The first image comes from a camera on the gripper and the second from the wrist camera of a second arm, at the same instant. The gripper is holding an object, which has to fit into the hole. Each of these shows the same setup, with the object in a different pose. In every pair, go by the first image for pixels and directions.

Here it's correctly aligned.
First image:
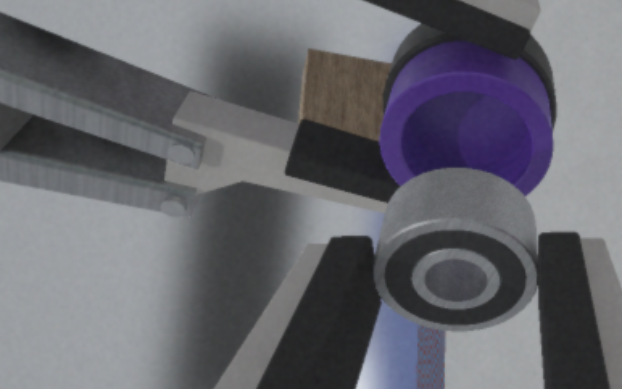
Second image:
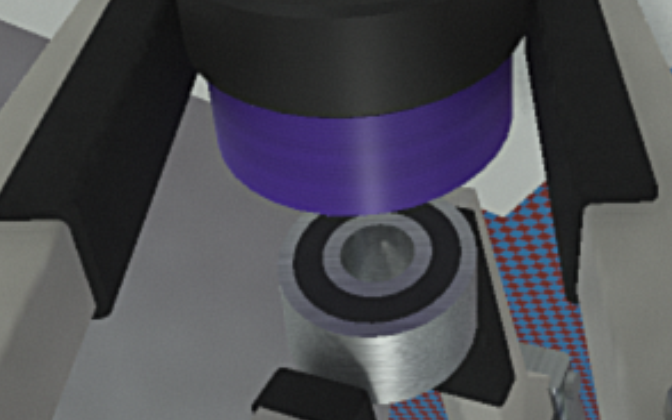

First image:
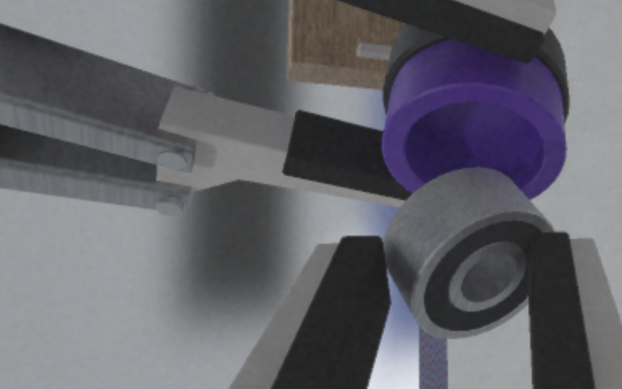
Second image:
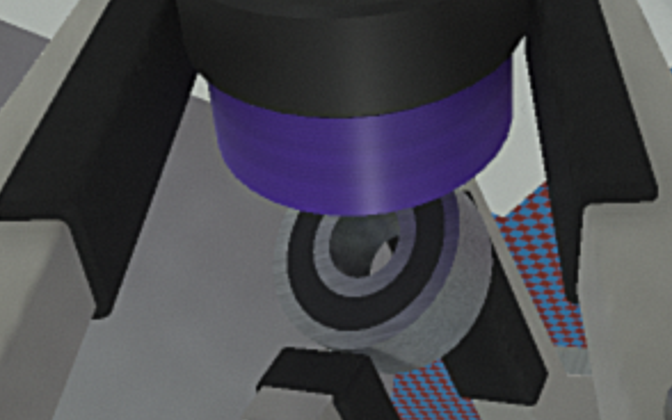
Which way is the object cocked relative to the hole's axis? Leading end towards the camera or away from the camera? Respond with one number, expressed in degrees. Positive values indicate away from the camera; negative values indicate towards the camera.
14

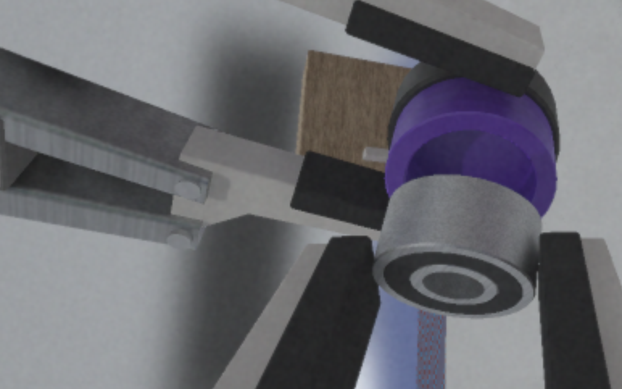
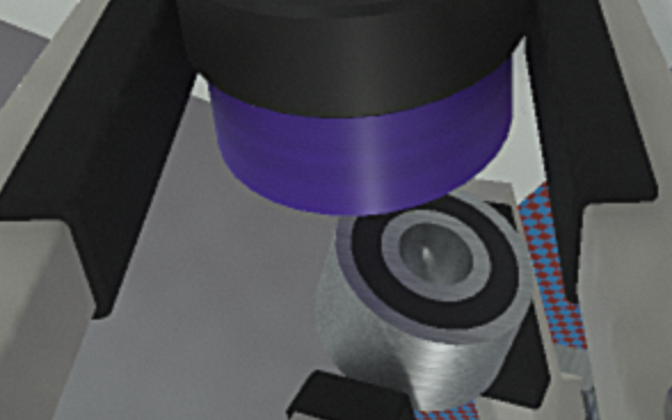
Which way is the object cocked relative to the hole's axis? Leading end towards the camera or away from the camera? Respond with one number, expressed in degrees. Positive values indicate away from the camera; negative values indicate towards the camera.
-17

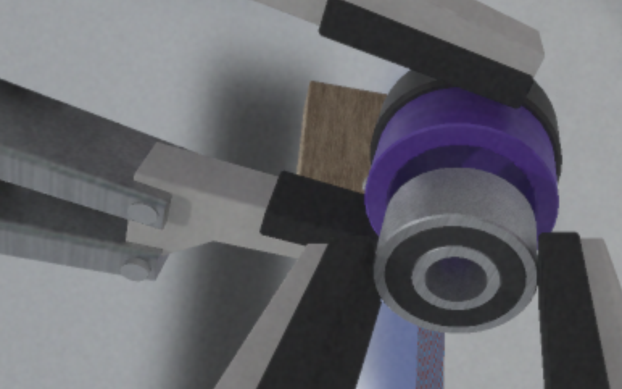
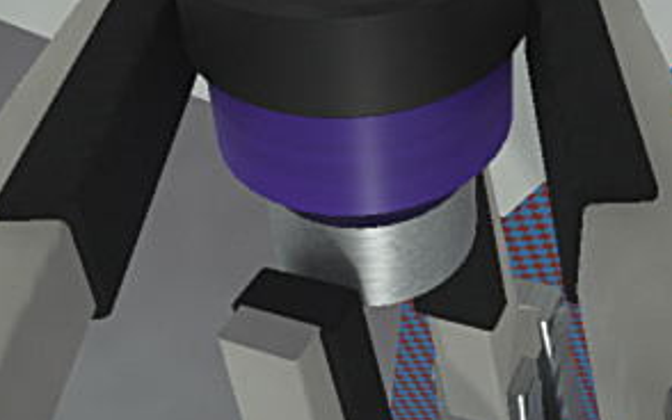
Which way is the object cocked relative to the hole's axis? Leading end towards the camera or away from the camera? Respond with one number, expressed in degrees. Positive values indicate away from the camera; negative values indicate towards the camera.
0

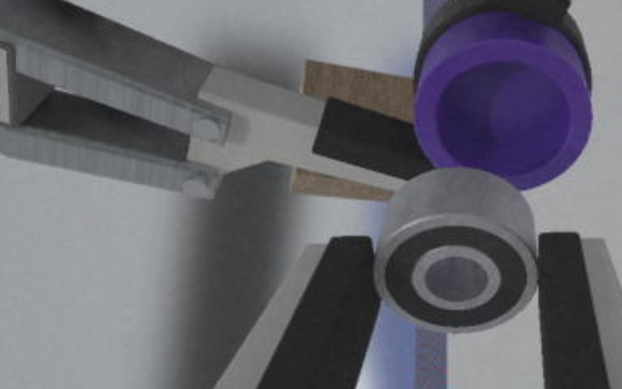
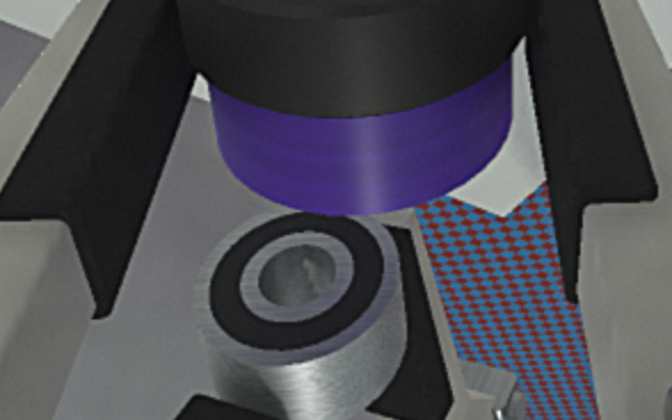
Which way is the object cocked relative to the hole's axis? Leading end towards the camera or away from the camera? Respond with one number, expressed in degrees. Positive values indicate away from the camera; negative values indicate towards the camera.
2
